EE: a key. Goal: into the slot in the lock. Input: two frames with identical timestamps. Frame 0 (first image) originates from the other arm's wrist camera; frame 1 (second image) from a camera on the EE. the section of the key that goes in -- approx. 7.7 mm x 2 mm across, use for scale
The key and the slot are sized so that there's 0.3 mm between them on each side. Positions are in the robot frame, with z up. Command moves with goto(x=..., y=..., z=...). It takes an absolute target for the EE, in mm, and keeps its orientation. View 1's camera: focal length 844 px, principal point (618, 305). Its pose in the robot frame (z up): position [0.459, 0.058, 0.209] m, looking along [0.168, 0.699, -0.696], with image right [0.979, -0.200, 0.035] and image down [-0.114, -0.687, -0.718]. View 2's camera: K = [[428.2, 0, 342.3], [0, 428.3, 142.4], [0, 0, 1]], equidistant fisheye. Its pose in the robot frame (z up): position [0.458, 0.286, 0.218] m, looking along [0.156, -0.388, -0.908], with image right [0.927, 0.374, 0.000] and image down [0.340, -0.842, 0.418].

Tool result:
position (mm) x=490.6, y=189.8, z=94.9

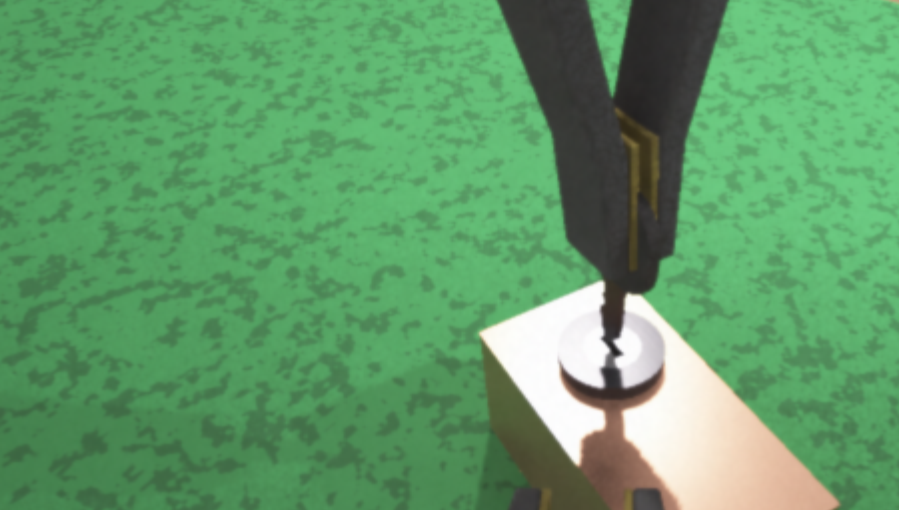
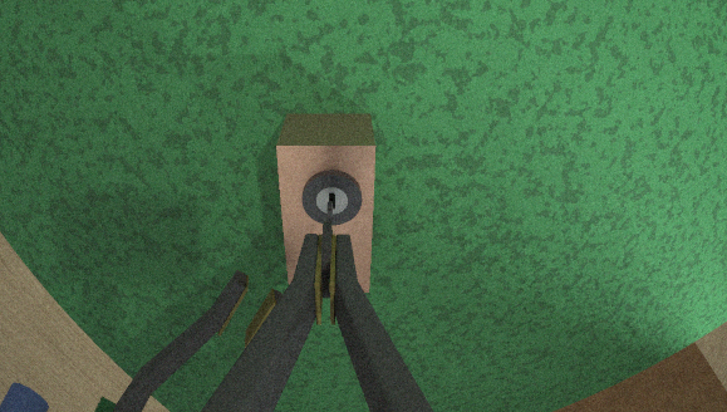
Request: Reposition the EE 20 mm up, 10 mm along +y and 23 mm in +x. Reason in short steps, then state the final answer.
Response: Now at x=490.6, y=189.8, z=94.9
Move by x=23.0, y=10.0, z=20.0
x: 490.6 + 23.0 = 513.6
y: 189.8 + 10.0 = 199.8
z: 94.9 + 20.0 = 114.9
Answer: goto(x=513.6, y=199.8, z=114.9)
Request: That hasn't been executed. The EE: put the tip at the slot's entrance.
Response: goto(x=491.5, y=189.6, z=91.8)
